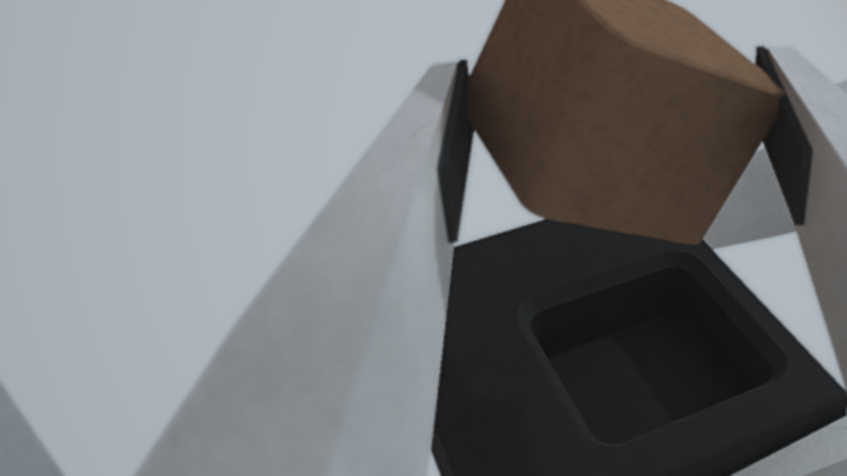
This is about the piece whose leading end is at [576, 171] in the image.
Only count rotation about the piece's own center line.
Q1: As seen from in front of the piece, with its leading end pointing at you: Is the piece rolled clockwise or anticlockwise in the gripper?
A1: Clockwise

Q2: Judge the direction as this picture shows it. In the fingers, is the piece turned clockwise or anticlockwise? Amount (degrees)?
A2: 26° anticlockwise
